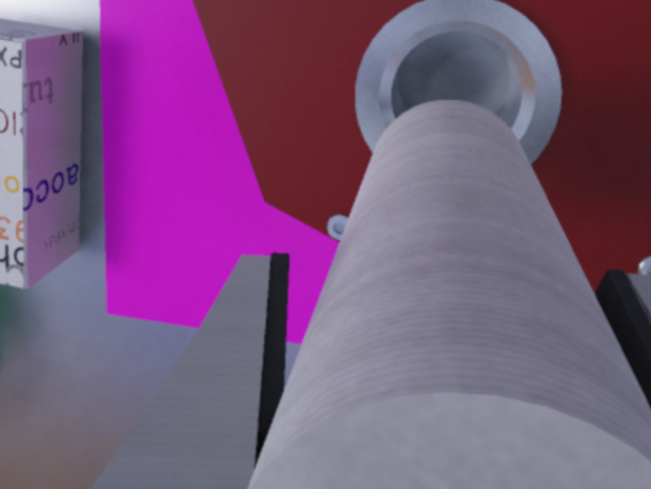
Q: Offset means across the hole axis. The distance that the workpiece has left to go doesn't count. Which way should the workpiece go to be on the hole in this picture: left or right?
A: right
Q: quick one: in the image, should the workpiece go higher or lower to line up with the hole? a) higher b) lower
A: a
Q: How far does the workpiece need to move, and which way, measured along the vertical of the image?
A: 7 mm toward the top
